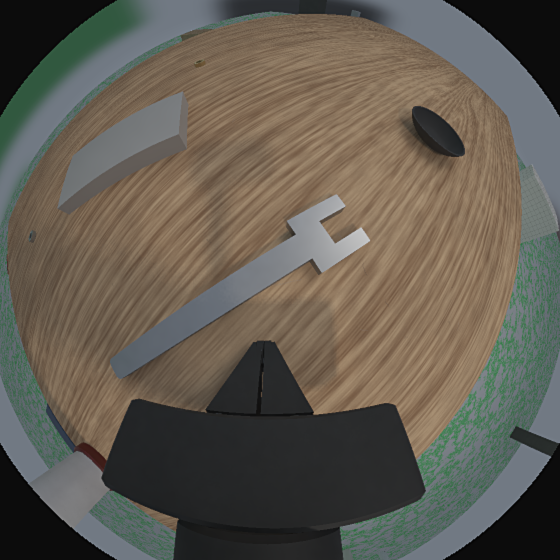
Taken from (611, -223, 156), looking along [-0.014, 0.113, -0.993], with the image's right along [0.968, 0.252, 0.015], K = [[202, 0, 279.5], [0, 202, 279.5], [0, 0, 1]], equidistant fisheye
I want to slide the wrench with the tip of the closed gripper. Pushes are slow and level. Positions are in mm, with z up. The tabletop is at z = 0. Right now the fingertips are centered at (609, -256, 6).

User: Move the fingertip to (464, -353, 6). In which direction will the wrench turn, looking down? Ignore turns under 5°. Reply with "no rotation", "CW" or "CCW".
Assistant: no rotation

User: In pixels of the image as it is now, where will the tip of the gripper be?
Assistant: (108, 381)
